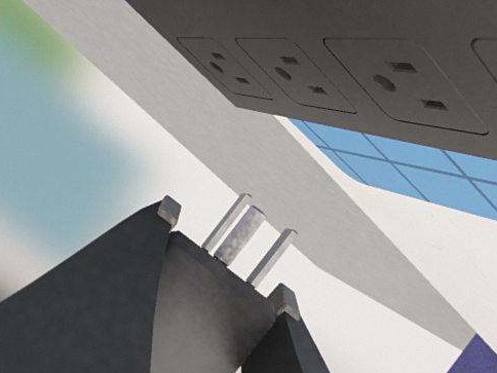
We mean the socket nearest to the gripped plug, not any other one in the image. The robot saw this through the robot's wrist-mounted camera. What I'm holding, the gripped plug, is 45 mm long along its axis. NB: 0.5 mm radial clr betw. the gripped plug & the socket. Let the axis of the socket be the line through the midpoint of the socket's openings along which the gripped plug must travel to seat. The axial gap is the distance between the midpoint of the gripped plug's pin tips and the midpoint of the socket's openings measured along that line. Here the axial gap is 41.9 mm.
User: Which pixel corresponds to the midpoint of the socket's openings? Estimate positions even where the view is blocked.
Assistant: (401, 84)

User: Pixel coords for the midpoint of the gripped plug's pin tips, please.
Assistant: (265, 211)

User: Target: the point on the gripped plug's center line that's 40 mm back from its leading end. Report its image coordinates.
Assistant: (156, 351)

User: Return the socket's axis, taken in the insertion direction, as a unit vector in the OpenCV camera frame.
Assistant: [0.61, -0.80, 0.01]

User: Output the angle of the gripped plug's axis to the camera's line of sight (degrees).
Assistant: 84 degrees

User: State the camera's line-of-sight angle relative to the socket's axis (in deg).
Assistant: 68 degrees

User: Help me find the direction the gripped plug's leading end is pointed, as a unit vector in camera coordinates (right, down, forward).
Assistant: [0.61, -0.79, -0.03]

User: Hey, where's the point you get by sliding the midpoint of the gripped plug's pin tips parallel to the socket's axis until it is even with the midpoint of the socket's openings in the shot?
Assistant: (377, 63)

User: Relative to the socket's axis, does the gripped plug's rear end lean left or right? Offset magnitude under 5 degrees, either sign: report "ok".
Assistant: ok

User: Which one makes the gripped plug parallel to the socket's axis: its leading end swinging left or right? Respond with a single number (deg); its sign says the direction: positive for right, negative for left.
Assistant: -1

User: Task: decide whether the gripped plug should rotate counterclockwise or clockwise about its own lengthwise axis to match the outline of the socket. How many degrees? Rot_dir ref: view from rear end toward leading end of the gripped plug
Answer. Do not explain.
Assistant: Clockwise, 21 degrees

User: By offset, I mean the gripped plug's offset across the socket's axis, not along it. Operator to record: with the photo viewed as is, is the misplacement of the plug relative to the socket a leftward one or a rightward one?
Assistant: Leftward

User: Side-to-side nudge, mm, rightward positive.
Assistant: 7.2 mm

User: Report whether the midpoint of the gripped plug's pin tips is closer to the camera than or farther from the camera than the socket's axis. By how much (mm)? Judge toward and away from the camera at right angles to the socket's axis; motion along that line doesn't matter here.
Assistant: Closer, 2.2 mm

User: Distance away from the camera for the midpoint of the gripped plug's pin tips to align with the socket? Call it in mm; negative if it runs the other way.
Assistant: 2.2

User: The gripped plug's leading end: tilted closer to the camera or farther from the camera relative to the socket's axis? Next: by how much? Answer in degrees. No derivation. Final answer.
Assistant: Closer, 2 degrees

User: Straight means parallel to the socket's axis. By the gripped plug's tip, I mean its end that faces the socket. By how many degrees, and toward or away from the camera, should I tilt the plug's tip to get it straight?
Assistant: 2 degrees, away from the camera.
